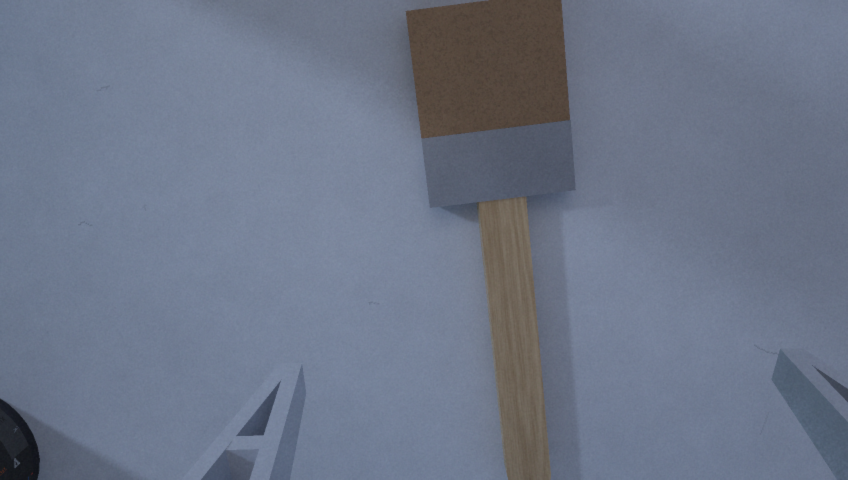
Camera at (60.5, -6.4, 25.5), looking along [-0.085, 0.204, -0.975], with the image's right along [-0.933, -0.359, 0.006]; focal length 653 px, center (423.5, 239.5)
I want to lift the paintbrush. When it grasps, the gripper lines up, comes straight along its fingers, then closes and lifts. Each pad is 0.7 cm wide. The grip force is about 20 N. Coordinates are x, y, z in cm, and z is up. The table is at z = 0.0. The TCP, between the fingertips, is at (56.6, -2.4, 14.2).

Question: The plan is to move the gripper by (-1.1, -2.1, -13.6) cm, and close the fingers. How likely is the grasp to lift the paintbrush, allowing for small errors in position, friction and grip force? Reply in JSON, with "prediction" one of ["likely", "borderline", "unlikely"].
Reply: {"prediction": "likely"}

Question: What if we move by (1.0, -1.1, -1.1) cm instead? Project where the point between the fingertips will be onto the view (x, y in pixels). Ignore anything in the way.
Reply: (507, 283)

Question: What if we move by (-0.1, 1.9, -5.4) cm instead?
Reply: (480, 351)

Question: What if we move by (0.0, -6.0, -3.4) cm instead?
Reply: (620, 66)

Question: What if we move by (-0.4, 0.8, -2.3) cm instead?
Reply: (522, 365)

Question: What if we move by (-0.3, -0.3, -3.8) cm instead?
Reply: (527, 297)

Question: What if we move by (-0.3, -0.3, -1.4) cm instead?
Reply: (547, 335)

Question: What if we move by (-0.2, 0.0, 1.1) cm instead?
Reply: (563, 402)

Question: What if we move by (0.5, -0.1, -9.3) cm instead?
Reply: (476, 243)
